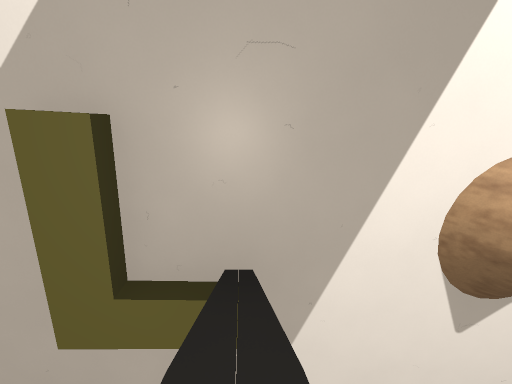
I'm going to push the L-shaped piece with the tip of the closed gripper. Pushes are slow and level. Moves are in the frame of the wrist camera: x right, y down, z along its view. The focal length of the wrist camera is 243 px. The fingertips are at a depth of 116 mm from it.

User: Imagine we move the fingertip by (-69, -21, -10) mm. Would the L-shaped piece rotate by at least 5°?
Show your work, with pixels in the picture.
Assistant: The push goes from (238, 276) to (79, 235).
In the picture, it goes mostly left.
The center of mass is at (121, 268).
The push's line passes above the center of mass.
Pushing left, above the center of mass, turns it counterclockwise.
Answer: Yes
